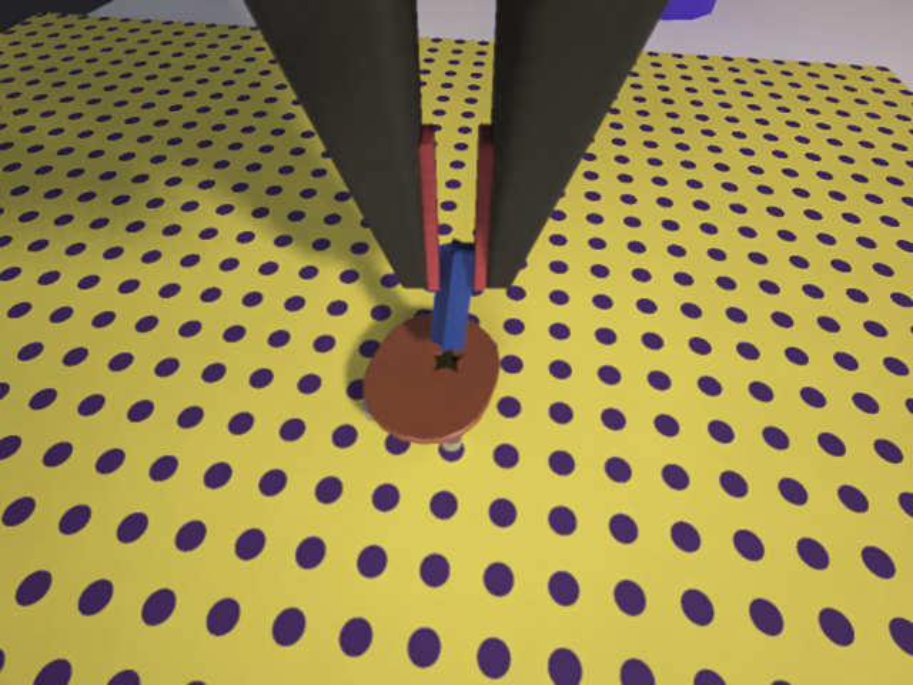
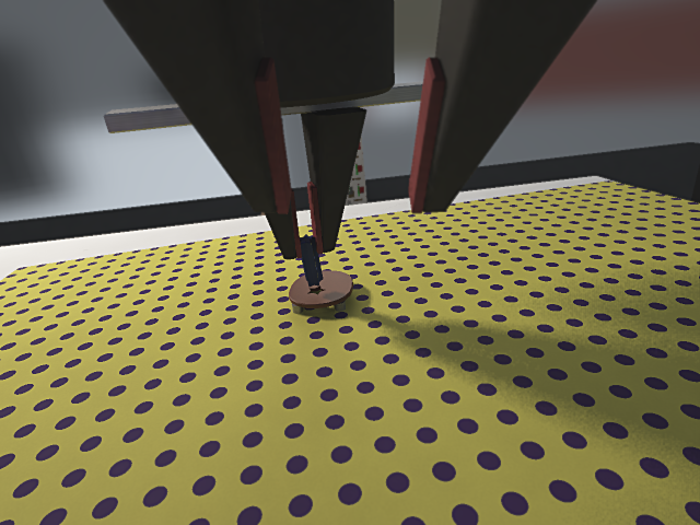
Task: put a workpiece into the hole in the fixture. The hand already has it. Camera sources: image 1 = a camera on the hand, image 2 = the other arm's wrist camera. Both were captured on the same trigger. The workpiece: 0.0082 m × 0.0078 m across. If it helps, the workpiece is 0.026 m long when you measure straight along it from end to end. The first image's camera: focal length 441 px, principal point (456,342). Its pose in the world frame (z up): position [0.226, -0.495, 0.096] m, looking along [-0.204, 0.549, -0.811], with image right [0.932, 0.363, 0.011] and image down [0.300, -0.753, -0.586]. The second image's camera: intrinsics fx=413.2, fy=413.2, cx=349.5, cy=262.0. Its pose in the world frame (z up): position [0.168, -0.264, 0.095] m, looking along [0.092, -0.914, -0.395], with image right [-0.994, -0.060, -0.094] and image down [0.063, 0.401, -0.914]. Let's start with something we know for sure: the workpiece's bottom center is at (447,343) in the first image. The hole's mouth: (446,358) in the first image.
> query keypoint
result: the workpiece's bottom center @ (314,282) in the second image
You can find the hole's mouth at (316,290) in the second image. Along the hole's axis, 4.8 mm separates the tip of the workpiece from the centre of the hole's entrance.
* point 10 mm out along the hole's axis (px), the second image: (313,271)
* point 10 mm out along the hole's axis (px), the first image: (446,333)
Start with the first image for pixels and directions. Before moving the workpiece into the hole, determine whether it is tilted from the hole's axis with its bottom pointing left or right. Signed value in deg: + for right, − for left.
-5.8
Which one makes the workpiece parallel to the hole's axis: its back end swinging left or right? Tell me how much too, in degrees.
left, 5.8°
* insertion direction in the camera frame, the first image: [-0.01, 0.59, 0.81]
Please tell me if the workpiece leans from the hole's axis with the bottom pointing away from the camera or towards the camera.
towards
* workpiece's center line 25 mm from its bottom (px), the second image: (305,239)
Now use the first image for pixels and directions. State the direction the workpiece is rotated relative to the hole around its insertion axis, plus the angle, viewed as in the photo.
counterclockwise, 21.3°
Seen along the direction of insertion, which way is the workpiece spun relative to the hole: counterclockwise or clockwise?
It's spun counterclockwise.
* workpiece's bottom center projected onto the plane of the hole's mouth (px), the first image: (448,355)
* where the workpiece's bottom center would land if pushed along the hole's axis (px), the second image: (316,291)
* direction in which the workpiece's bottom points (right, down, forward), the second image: [0.10, 0.76, 0.64]
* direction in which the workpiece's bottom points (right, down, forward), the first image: [-0.11, 0.78, 0.62]
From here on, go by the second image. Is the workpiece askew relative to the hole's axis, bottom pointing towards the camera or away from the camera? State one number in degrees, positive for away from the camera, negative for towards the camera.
16.1
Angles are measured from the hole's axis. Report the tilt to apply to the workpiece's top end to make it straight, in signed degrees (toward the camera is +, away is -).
-16.1°
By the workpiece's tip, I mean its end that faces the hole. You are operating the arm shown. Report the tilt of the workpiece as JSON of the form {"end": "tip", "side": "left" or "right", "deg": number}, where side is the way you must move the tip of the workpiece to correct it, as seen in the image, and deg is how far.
{"end": "tip", "side": "left", "deg": 2.8}
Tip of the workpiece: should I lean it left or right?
Left.
